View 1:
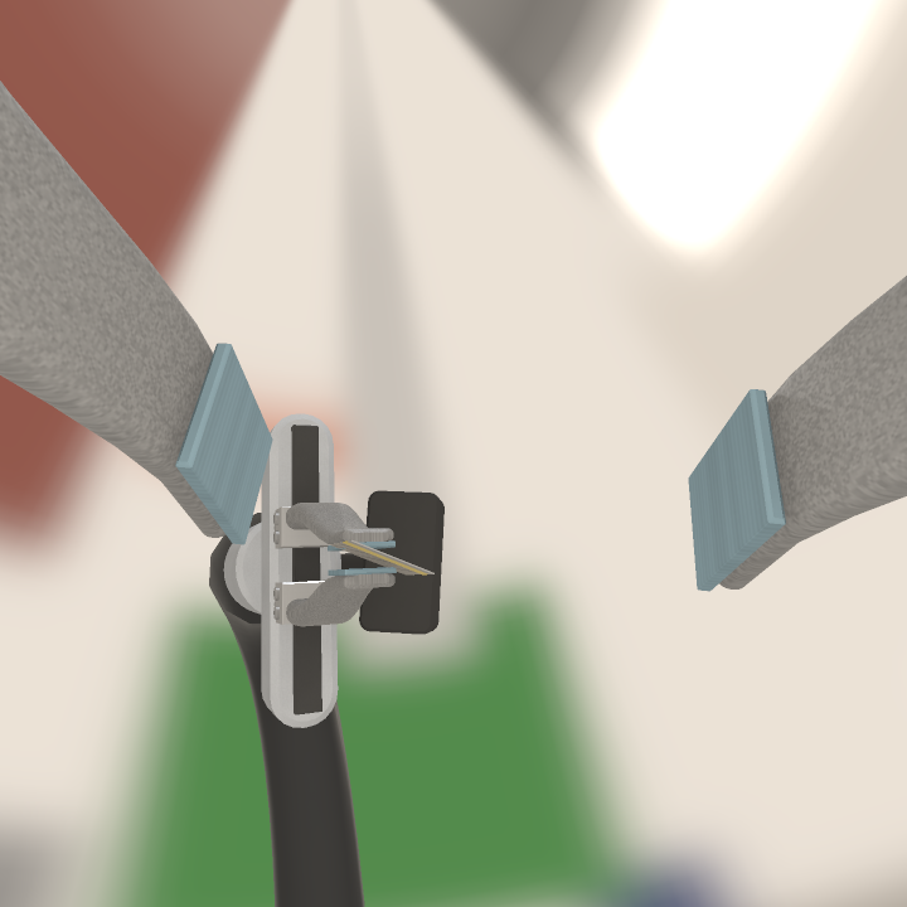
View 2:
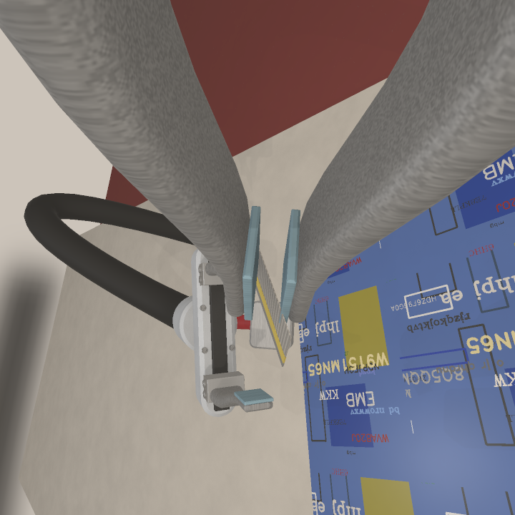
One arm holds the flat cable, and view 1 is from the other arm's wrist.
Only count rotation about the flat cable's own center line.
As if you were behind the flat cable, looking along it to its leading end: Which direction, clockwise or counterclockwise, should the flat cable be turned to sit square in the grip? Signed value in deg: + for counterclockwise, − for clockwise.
-23
